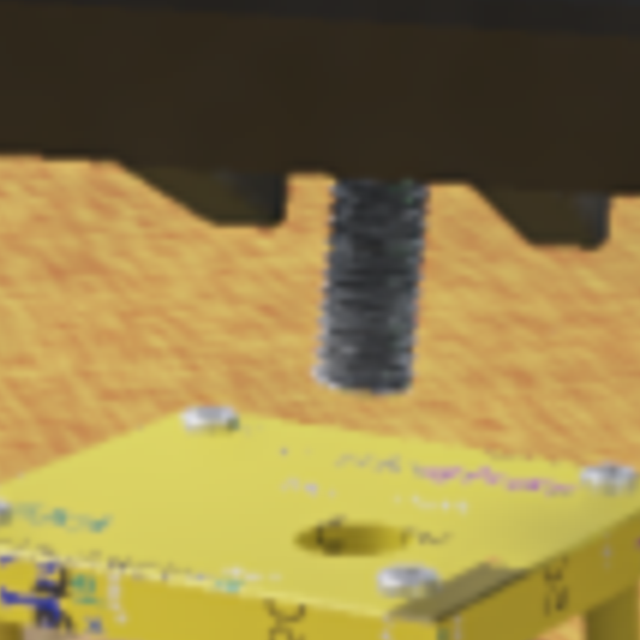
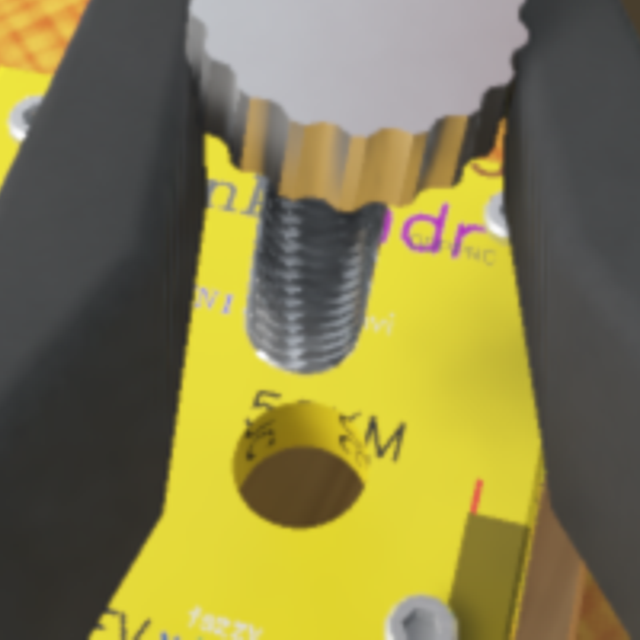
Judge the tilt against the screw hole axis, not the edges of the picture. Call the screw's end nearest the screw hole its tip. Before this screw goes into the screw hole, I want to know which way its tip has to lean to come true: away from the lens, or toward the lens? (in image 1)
Toward the lens
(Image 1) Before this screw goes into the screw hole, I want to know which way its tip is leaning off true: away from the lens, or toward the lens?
Away from the lens
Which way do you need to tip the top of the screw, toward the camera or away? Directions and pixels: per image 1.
away
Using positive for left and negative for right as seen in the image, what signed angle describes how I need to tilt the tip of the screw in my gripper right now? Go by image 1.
-6.8°
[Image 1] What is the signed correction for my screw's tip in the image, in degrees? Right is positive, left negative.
6.8°
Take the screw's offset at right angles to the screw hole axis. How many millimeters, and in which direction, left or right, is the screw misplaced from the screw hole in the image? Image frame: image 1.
1 mm, right
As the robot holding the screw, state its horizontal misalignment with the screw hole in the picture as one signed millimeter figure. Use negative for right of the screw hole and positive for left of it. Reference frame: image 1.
-1 mm
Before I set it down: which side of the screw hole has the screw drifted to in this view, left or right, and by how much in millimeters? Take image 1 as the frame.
Right, 1 millimeter
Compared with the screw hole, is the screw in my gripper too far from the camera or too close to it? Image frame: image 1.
It's too far from the camera.
